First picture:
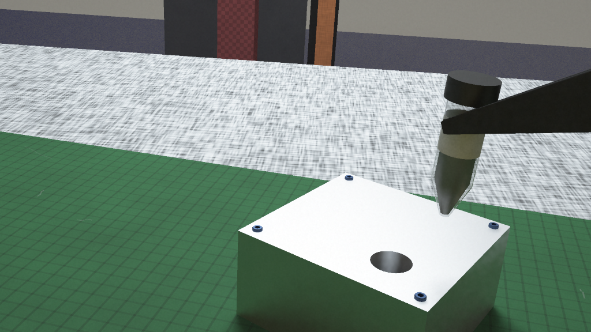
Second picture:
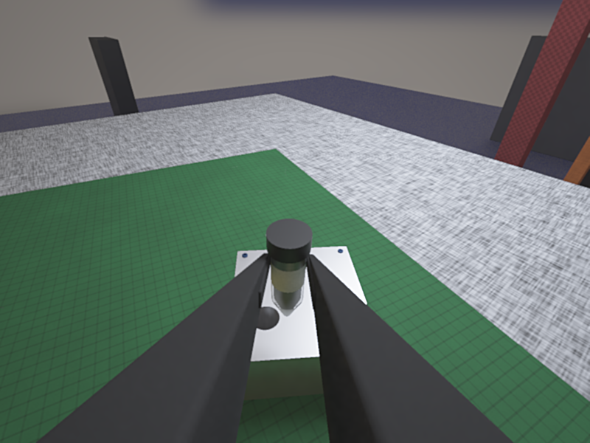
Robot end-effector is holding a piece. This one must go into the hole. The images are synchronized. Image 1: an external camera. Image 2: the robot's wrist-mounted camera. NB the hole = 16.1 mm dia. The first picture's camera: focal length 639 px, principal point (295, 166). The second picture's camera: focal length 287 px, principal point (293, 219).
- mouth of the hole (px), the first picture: (391, 261)
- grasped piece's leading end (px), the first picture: (444, 214)
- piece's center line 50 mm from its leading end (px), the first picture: (473, 83)
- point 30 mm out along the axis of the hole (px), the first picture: (400, 189)
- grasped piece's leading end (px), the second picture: (286, 313)
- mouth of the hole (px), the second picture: (265, 317)
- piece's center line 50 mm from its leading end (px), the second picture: (289, 236)
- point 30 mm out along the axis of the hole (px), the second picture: (263, 280)
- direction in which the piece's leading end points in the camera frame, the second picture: [-0.03, 0.79, 0.61]
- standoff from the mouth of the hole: 20 mm
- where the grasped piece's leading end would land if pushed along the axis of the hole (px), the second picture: (286, 337)
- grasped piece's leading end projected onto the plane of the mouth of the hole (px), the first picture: (436, 262)

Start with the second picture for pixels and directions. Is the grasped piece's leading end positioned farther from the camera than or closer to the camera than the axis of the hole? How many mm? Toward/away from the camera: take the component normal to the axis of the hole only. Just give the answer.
closer, 13 mm

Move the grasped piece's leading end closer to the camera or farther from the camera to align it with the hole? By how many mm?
farther, 13 mm

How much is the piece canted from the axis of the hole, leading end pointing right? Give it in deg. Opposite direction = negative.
-1.0

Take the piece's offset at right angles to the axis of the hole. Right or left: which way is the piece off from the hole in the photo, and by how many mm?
Right, 11 mm

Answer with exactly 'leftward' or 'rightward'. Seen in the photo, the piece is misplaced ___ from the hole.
rightward

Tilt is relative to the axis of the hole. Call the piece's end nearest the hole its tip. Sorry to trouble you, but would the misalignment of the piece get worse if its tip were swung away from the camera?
Yes
